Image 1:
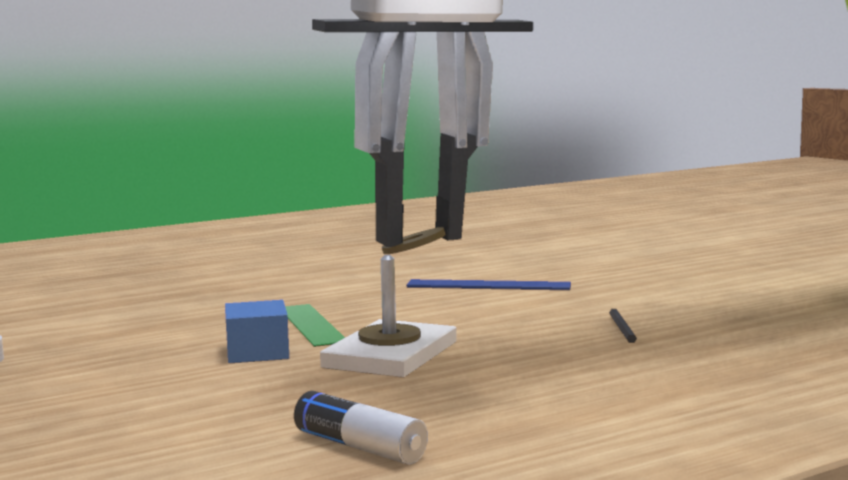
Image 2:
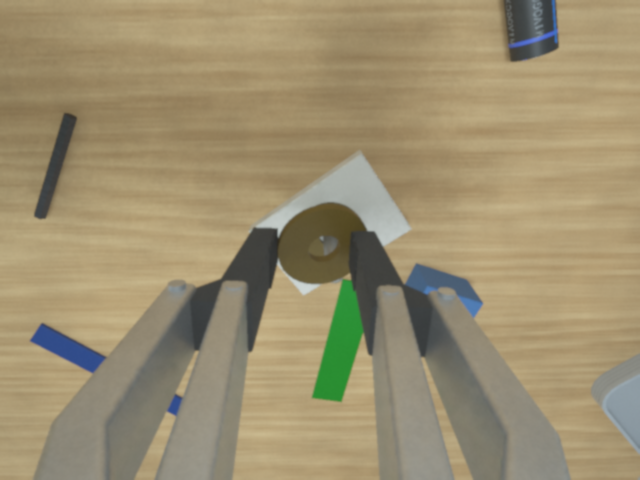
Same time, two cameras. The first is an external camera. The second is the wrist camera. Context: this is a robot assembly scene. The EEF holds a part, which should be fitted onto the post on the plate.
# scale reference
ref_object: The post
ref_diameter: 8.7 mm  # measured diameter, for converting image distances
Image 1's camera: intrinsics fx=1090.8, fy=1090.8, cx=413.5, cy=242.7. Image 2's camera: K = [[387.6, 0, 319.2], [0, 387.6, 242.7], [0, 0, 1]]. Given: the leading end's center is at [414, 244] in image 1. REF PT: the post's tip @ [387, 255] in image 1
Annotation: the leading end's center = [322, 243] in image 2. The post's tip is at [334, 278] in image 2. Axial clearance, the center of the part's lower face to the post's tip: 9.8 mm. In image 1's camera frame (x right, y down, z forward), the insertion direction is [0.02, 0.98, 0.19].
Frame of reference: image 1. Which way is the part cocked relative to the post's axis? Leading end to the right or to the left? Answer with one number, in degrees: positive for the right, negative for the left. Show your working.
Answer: Leading end at [414, 244]
10 mm back along its center line: [409, 228]
If it were straight, that would be at [413, 227]
The difference has a component of 4.6 px to the left
At about 1.69 px/mm, that's 4.6 / 1.69 = 2.7 mm
Its tail end leans asin(2.7 / 10) = 16° that way, so its leading end points to the right
Answer: 16
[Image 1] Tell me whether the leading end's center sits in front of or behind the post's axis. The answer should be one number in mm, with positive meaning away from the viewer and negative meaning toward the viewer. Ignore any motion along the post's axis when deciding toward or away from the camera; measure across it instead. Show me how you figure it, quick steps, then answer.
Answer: Image 1: leading end at [414, 244], post at [387, 255]
Image 2: leading end at [322, 243], post at [334, 278]
Let g be the gap along the axis, d the offset away from image 1's camera, and s the offset to the right in image 1
s ≈ 16.4 mm
In image 1 it looks 6.2 mm out along the axis: 0.98 g + 0.2 d = 6.2
In image 2 it looks -14.9 mm out along the axis: 0.51 g + 0.7 d - 0.49 s = -14.9
Solving: g = 9.8 mm, d = -16.9 mm
Answer: -16.9
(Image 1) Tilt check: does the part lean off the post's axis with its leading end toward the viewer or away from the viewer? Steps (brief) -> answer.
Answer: If it were straight, the part would be seen about 79° from end-on
It's seen about 83° from end-on
Its tail end leans 83 - 79 = 4° away from the viewer, so its leading end points toward the viewer
Answer: toward
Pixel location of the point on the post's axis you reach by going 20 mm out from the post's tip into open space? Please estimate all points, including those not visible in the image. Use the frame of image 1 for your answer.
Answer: [386, 223]
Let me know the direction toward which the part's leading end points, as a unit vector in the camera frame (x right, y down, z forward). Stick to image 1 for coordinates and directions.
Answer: [0.30, 0.95, 0.12]
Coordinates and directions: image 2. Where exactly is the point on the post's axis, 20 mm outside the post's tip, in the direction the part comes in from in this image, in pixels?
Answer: [337, 302]
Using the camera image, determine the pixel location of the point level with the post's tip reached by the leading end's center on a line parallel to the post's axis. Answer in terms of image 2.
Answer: [321, 233]
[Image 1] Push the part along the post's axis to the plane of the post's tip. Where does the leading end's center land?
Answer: [414, 260]
